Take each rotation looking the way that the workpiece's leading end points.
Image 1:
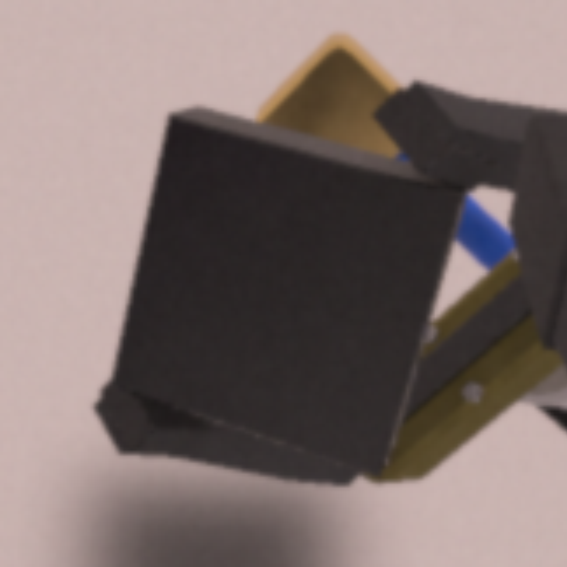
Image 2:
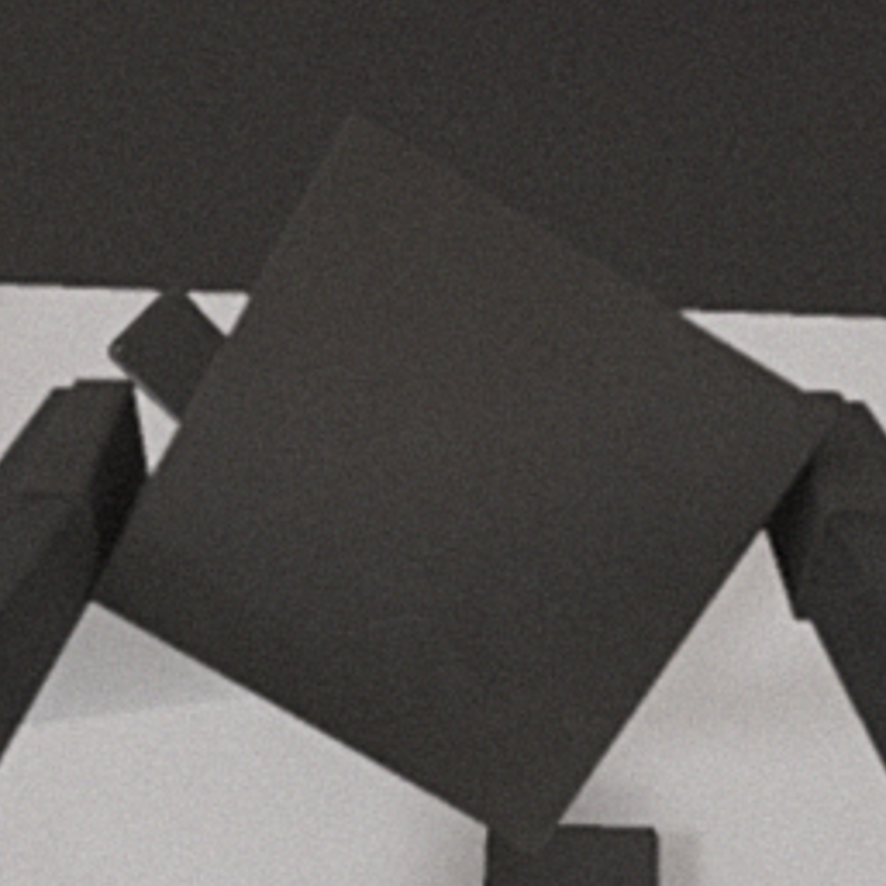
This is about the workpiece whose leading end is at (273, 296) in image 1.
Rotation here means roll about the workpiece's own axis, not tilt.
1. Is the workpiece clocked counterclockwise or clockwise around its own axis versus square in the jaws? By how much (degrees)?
clockwise, 30 deg
